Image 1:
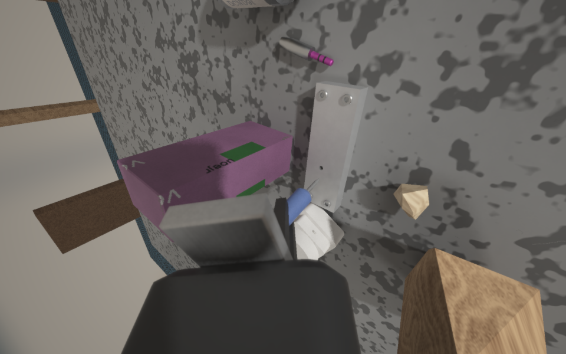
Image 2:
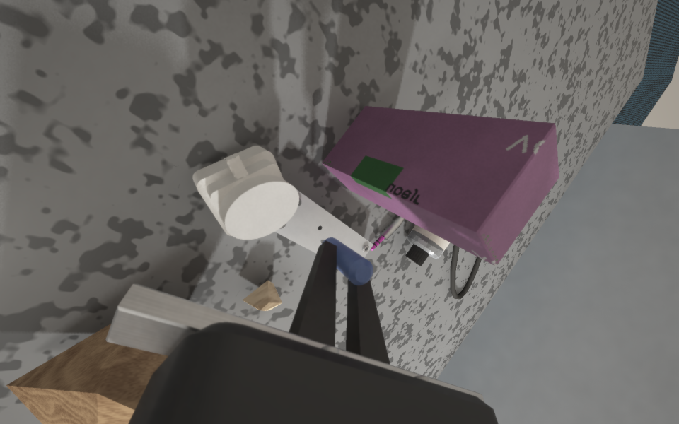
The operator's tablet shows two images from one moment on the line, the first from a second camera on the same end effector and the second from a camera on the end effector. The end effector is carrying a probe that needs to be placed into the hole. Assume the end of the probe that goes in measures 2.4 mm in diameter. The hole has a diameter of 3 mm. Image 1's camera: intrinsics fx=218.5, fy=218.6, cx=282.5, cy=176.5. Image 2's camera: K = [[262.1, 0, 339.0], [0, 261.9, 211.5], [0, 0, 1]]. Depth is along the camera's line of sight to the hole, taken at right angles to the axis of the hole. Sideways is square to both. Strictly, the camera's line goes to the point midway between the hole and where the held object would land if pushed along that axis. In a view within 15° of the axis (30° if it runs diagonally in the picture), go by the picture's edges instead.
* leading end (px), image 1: (319, 178)
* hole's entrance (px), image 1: (320, 167)
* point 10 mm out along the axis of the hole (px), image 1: (312, 173)
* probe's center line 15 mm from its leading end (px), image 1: (305, 194)
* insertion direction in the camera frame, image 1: [0.61, -0.39, 0.69]
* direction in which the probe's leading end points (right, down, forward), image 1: [0.65, -0.61, 0.46]
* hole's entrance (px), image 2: (319, 228)
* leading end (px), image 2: (321, 240)
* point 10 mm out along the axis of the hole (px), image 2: (328, 235)
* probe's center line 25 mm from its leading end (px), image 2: (336, 252)
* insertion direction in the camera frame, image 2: [-0.55, -0.36, 0.76]
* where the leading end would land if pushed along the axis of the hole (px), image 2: (313, 233)
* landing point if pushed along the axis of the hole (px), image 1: (326, 172)

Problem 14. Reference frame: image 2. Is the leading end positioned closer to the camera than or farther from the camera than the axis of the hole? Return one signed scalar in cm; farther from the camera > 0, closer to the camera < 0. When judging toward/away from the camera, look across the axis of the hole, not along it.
-0.1

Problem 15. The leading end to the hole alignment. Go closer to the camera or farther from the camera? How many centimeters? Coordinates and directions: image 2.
0.1 cm farther

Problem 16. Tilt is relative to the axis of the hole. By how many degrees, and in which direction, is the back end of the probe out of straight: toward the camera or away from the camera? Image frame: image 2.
19°, toward the camera

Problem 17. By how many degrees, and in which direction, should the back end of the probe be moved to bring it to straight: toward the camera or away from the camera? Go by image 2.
19°, away from the camera

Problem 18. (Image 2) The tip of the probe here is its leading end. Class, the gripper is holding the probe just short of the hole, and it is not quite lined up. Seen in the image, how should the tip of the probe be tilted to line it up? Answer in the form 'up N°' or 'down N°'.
up 2°

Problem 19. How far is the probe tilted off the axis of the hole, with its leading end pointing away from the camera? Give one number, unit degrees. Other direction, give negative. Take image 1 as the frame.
-17

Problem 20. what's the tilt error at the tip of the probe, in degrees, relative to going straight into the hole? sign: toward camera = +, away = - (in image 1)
+17°
